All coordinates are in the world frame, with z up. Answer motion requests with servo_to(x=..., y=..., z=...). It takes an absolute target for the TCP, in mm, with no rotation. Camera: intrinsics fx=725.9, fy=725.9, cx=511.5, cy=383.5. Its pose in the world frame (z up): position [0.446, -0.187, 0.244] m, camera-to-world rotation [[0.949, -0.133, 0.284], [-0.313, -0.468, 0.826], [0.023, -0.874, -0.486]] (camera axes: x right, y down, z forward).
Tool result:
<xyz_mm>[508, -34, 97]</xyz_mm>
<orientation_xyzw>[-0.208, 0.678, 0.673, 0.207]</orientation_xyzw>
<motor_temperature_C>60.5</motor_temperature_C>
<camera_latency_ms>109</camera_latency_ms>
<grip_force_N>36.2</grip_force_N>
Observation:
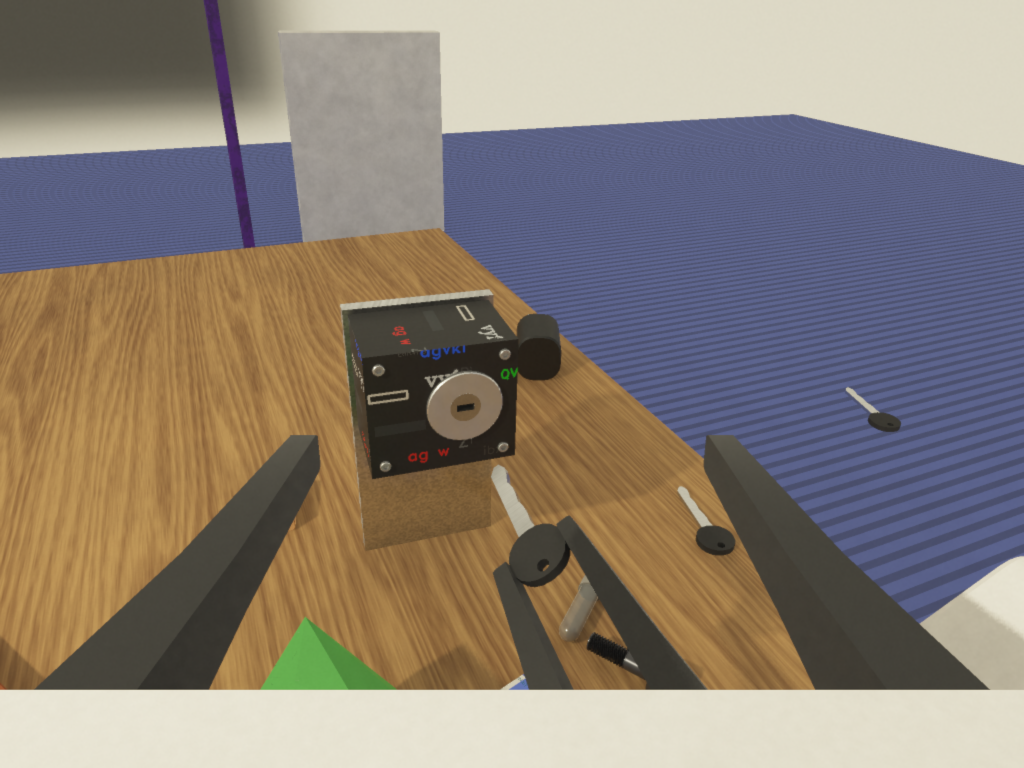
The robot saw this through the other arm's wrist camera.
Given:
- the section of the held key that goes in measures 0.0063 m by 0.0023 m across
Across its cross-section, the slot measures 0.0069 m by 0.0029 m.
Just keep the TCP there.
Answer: servo_to(x=508, y=-34, z=97)

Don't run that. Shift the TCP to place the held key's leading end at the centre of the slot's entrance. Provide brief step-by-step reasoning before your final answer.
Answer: Now at [508, -34, 97]
Move by [0, 41, 0]
x: 508 + 0 = 508
y: -34 + 41 = 7
z: 97 + 0 = 97
So: servo_to(x=508, y=7, z=97)
